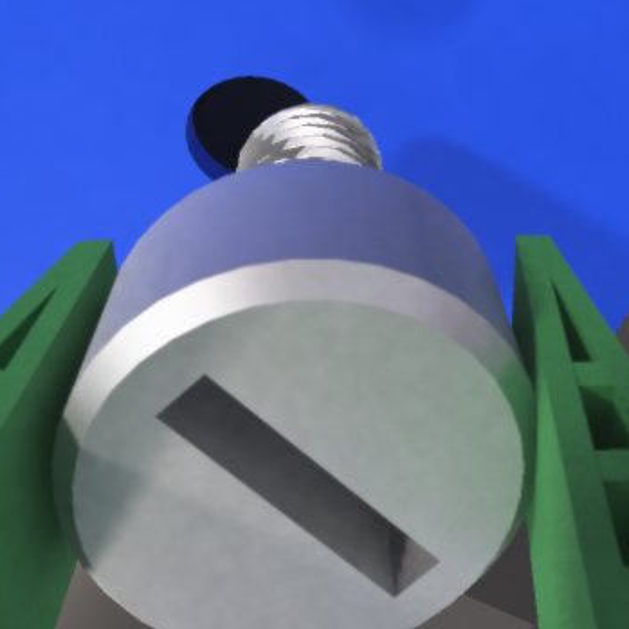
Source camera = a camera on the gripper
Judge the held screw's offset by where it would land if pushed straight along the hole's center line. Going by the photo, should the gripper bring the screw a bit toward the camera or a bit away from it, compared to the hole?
A bit away from the camera, 6 mm.
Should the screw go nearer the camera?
No
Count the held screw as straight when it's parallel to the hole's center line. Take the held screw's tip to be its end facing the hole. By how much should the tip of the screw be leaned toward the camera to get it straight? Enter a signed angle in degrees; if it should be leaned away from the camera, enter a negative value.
8°
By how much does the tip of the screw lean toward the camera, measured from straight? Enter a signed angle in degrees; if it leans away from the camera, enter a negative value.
-8°
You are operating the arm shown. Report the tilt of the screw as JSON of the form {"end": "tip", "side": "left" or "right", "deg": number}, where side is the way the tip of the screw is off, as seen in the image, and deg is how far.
{"end": "tip", "side": "left", "deg": 4}
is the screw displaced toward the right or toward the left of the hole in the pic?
toward the right
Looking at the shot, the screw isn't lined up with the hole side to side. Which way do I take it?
Left
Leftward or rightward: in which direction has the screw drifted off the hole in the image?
Rightward
